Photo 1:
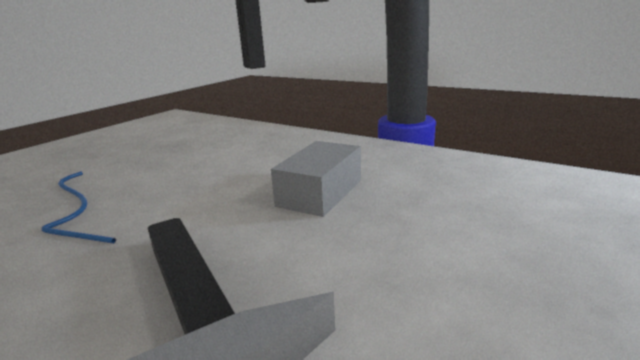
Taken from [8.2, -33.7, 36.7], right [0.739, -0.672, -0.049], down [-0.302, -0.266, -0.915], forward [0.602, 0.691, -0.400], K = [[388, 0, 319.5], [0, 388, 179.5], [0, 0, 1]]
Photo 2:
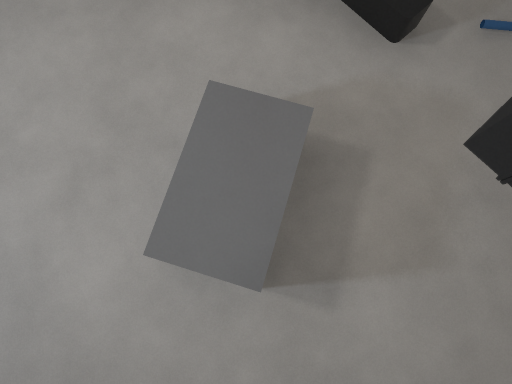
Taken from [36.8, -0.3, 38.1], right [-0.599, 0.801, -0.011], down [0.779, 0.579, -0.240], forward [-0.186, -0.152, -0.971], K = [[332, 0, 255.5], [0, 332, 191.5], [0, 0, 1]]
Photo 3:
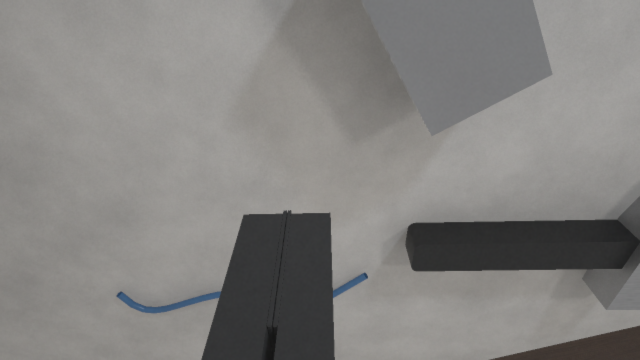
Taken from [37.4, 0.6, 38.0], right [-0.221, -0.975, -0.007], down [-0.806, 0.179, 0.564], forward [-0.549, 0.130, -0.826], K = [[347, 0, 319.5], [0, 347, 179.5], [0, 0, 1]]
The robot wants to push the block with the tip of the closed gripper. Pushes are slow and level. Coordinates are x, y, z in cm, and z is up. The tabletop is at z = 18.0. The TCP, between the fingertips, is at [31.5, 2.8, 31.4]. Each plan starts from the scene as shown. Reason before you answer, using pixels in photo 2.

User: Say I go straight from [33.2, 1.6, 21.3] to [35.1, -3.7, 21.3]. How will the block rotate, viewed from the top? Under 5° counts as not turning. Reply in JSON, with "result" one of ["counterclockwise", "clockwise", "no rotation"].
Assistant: Center of mass: [235, 188]
Path: [333, 237] to [227, 205]
Looking along the push, its line passes 1.3 cm left of the center of mass.
Pushing on the left turns it clockwise.
Answer: {"result": "clockwise"}

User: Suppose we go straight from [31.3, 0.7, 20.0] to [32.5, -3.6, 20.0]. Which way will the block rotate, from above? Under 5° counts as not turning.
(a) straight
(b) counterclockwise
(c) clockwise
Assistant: Center of mass: [235, 188]
Path: [333, 202] to [258, 174]
Looking along the push, its line passes 1.3 cm right of the center of mass.
Pushing on the right turns it counterclockwise.
Answer: b

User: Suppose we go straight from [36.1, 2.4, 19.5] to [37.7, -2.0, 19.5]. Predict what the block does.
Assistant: Center of mass: [235, 188]
Path: [307, 293] to [224, 267]
Looking along the push, its line passes 4.3 cm left of the center of mass.
Pushing on the left turns it clockwise.
Answer: It slides, and turns clockwise by about 25° (seen from above).

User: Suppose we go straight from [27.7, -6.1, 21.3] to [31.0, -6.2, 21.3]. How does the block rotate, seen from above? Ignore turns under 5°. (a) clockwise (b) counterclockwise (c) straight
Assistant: Center of mass: [235, 188]
Path: [273, 79] to [236, 121]
Looking along the push, its line passes 2.2 cm right of the center of mass.
Pushing on the right turns it counterclockwise.
Answer: b

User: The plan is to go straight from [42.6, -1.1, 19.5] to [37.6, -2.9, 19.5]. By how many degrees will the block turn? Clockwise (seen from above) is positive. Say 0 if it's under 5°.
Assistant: Center of mass: [235, 188]
Path: [180, 356] to [213, 255]
Looking along the push, its line passes 0.1 cm left of the center of mass.
That leaves almost no lever to turn it.
Answer: 0
